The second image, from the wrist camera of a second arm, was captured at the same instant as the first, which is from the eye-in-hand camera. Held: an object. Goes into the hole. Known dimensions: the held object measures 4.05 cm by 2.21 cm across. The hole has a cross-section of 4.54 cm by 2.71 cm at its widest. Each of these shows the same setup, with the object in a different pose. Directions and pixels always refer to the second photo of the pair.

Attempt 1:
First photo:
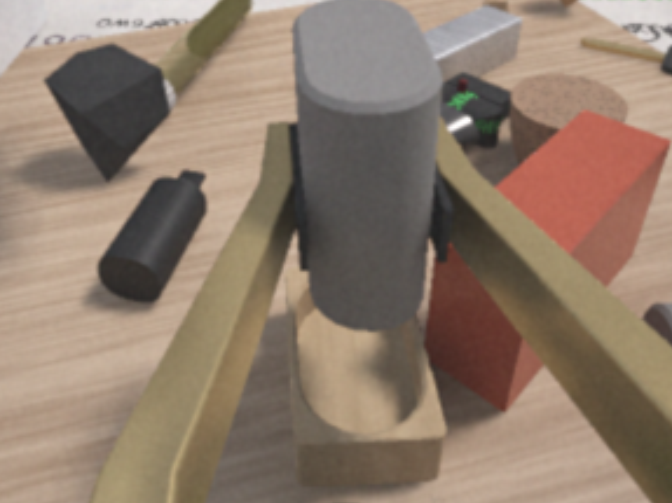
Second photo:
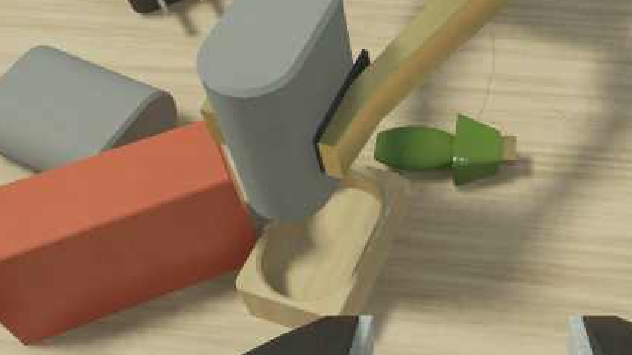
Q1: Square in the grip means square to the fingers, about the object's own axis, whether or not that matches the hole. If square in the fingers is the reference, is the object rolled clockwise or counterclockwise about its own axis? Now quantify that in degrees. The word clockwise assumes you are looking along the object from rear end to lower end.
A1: 0.0 deg

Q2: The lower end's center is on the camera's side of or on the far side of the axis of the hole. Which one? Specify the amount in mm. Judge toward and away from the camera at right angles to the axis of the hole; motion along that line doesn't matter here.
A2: far side, 2.1 mm

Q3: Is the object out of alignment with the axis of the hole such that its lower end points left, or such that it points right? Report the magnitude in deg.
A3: left, 0.6 deg

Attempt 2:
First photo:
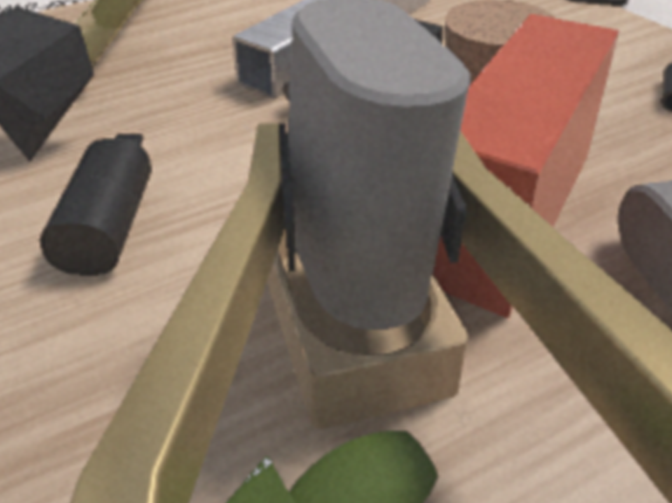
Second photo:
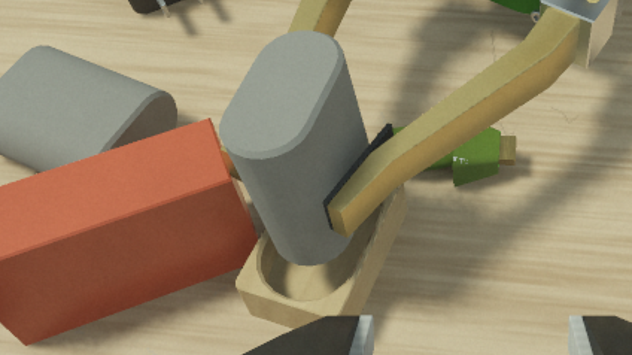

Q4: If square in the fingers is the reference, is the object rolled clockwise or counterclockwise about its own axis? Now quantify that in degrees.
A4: counterclockwise, 14.0 deg

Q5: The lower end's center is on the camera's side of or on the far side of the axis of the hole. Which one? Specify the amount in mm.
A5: far side, 2.4 mm

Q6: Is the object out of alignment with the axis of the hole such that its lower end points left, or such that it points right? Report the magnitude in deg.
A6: right, 3.1 deg

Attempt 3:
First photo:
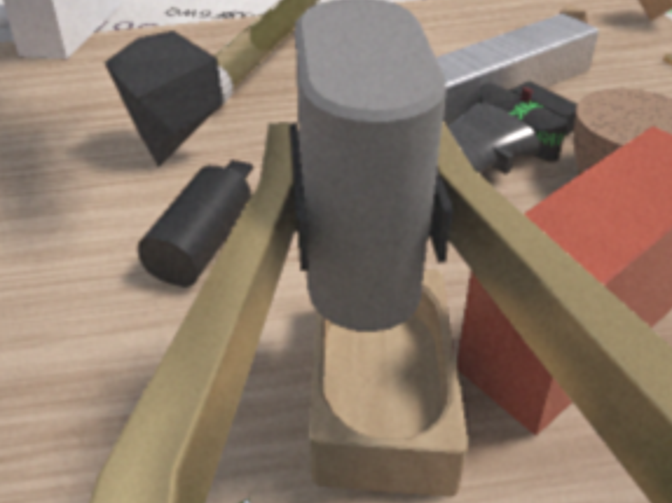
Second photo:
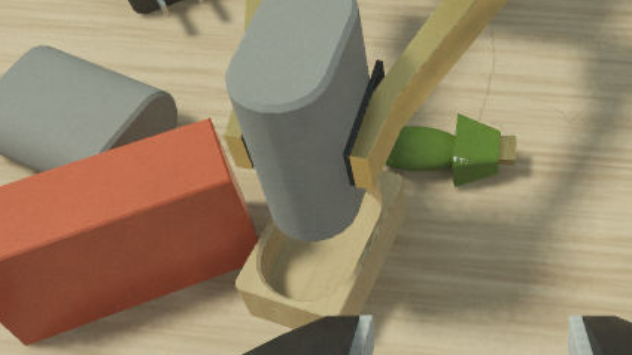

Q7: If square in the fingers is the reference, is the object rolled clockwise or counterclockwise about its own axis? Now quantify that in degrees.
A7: 0.0 deg

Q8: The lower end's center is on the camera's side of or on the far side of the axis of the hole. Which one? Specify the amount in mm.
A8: camera's side, 3.8 mm

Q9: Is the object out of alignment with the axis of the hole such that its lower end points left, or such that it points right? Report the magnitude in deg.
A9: left, 0.7 deg

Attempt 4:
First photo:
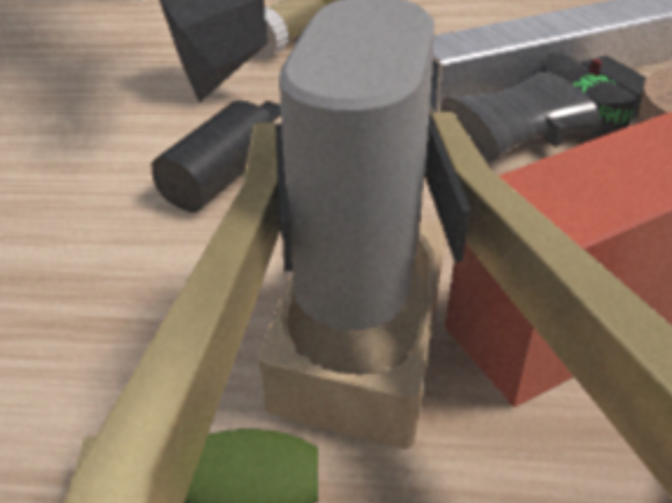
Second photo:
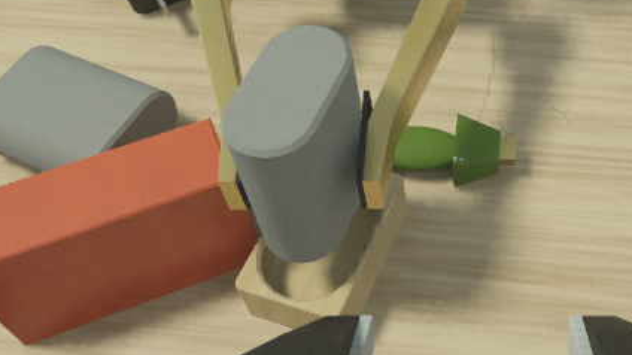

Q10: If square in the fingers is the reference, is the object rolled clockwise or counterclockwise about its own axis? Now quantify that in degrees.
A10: clockwise, 18.9 deg

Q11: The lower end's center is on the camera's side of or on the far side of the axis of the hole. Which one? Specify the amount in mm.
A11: far side, 1.8 mm

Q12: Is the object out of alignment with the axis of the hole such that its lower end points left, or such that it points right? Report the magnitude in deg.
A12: left, 0.6 deg

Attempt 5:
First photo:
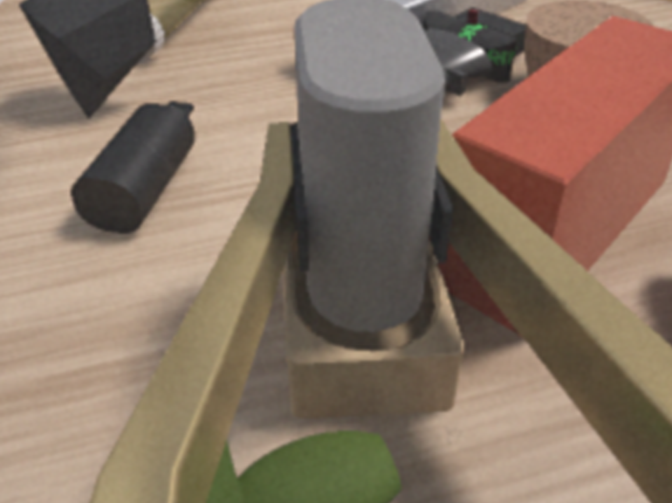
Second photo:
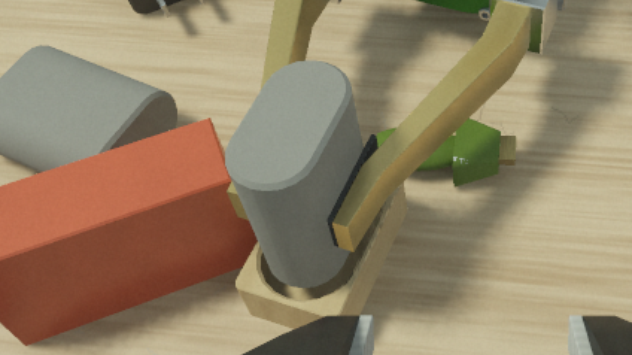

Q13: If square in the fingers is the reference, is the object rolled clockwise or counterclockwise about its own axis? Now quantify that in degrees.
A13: 0.0 deg

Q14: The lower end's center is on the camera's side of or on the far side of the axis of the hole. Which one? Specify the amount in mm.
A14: 0.0 mm

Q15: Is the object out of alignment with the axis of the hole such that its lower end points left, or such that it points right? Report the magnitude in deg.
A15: 0.0 deg
